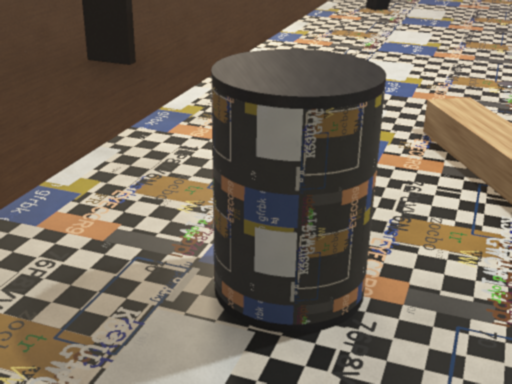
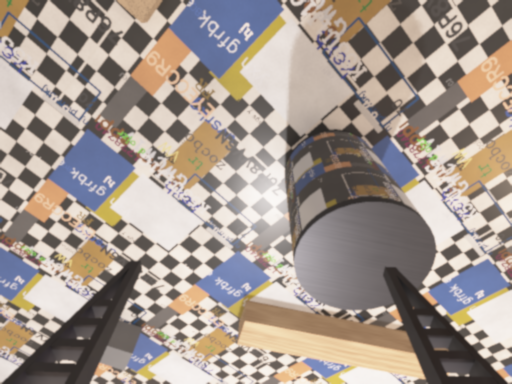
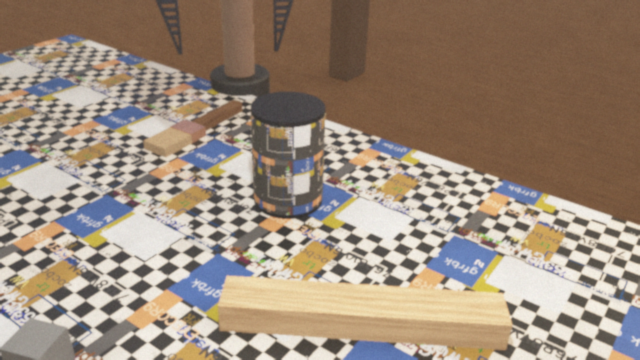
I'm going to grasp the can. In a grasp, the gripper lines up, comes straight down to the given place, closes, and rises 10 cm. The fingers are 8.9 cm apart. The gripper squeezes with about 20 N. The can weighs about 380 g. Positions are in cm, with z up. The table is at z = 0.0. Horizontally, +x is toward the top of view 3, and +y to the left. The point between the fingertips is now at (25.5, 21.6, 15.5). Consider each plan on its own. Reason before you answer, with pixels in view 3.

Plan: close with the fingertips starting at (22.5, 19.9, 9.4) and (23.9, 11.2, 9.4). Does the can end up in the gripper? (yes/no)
Open fingertips: (244, 122) and (333, 118)
Their height above the table: 9.4 cm
Way in: clear.
The fingers overlap it by 1.6 cm from their tips.
Width at the pads: 7.3 cm
Once gripped, the pads press on it head-on.
Weight: about 380 g
Center of mass: (288, 154), 0.1 cm horizontally from the middle of where it's gripped
The pads can hold that.
Answer: yes

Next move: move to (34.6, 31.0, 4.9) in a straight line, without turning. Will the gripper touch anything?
Path of the gripper's tip: (228, 52) to (164, 110)
Height above the table: 15.5 cm to 4.9 cm
Nothing is in the way.
Answer: No.

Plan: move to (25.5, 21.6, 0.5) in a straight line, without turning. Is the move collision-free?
Path of the gripper's tip: (228, 52) to (236, 182)
Height above the table: 15.5 cm to 0.5 cm
After 4.6 cm, a finger hits the can at (275, 94).
Answer: No

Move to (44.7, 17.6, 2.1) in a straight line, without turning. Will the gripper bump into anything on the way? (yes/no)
Path of the gripper's tip: (228, 52) to (281, 99)
Height above the table: 15.5 cm to 2.1 cm
Nothing is in the way.
Answer: no

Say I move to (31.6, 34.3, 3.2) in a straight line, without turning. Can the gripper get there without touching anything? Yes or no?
Path of the gripper's tip: (228, 52) to (132, 133)
Height above the table: 15.5 cm to 3.2 cm
Nothing is in the way.
Answer: Yes
